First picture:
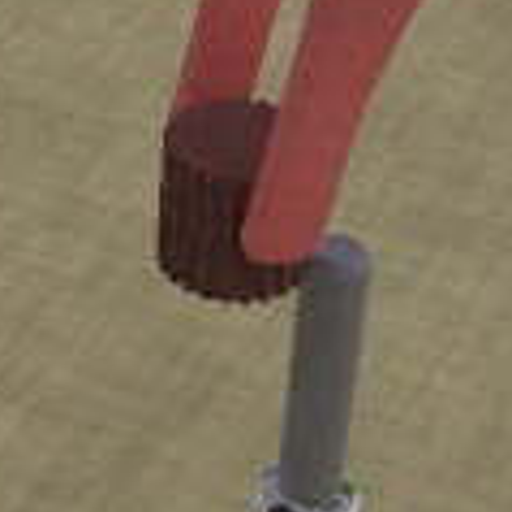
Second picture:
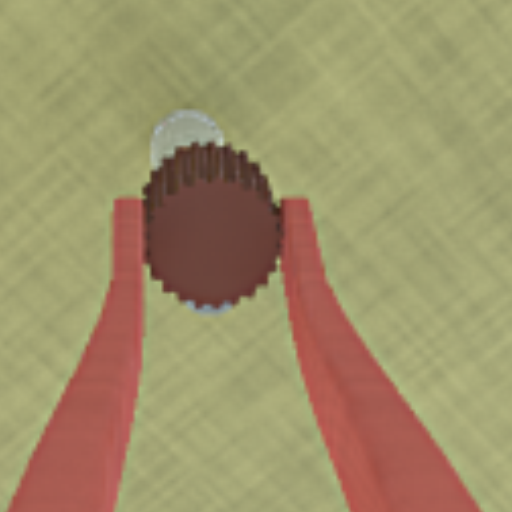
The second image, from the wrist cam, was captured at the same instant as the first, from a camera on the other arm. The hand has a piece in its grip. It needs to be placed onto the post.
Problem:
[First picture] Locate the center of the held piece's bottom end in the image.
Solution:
(233, 258)
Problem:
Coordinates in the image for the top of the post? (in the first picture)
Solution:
(338, 248)
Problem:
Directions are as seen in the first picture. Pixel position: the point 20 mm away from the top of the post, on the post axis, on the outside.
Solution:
(359, 83)
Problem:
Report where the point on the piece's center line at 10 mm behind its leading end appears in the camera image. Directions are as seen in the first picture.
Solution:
(241, 177)
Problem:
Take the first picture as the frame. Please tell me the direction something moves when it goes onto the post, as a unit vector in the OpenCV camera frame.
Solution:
[-0.04, 0.76, 0.64]
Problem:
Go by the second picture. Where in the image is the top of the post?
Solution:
(211, 292)
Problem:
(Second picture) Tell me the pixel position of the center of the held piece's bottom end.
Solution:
(206, 202)
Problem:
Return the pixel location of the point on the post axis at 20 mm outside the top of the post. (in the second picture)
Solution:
(223, 360)
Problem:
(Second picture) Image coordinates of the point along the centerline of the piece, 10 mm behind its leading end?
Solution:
(211, 230)
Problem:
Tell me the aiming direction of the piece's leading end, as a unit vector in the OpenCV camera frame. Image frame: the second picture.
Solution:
[0.00, -0.32, 0.95]
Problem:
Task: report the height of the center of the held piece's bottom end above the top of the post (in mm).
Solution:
2.1 mm
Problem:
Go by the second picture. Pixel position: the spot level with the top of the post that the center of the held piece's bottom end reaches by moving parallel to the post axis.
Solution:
(205, 197)
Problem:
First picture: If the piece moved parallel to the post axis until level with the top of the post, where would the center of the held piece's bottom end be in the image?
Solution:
(232, 275)
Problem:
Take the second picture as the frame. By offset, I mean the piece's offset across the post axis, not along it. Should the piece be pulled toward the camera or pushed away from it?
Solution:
pushed
